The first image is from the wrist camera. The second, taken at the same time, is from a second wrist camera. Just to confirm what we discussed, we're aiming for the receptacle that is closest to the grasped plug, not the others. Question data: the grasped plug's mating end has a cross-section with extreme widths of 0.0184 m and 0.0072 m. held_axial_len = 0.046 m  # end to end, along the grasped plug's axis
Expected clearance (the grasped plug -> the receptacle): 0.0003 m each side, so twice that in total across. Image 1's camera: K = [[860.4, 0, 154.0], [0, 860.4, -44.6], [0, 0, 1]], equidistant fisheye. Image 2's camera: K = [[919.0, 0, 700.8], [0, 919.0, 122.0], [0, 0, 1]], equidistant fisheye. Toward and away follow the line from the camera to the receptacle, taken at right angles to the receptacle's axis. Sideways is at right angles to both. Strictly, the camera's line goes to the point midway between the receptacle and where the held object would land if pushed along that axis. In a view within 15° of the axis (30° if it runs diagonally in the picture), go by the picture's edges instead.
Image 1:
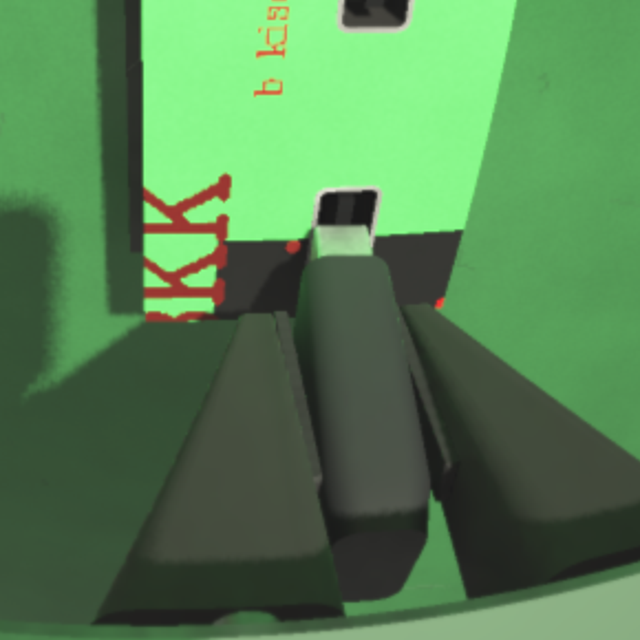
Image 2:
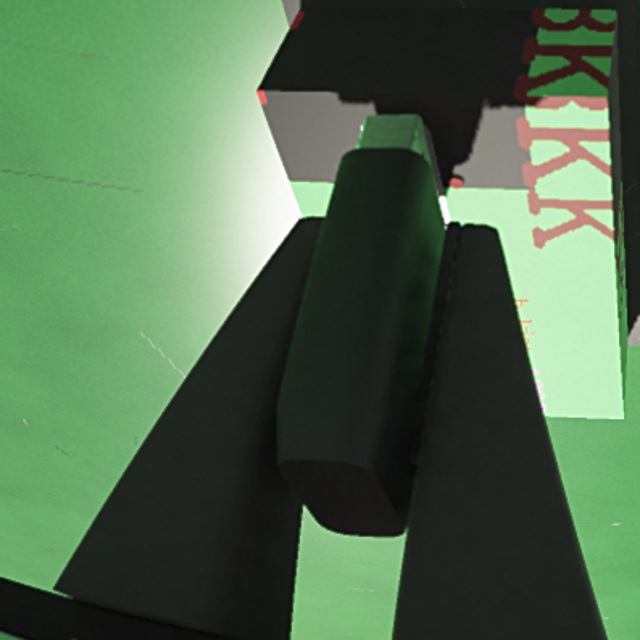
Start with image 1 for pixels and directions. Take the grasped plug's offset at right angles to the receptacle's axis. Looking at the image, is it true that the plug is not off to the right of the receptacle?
Yes

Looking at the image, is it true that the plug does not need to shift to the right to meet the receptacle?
No

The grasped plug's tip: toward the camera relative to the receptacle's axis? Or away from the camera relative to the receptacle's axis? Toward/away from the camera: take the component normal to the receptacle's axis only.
away

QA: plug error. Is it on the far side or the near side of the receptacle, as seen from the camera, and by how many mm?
Far side, 4 mm

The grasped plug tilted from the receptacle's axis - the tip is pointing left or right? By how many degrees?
right, 3.5°

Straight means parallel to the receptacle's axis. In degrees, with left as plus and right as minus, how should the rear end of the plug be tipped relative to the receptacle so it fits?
-3.5°
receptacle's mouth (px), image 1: [341, 243]
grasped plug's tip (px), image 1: [333, 273]
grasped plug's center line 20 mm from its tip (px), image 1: [348, 385]
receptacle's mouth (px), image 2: [407, 180]
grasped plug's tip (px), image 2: [405, 168]
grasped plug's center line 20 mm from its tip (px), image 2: [379, 293]
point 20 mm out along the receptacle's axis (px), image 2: [373, 301]
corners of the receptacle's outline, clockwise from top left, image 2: [364, 125], [424, 127], [447, 229], [393, 226]
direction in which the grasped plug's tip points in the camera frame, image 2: [-0.07, -0.67, 0.74]
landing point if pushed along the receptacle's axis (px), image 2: [408, 158]
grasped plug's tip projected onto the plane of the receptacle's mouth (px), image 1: [331, 264]
